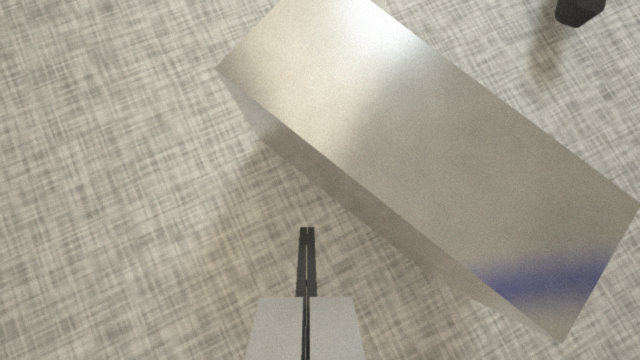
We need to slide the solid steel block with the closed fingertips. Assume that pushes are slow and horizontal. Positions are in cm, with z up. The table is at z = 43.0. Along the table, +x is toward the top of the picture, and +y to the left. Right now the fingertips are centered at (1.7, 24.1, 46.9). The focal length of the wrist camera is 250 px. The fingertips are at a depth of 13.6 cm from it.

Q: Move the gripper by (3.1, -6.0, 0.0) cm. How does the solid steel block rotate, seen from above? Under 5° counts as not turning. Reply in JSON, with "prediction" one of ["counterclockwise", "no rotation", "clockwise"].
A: {"prediction": "counterclockwise"}
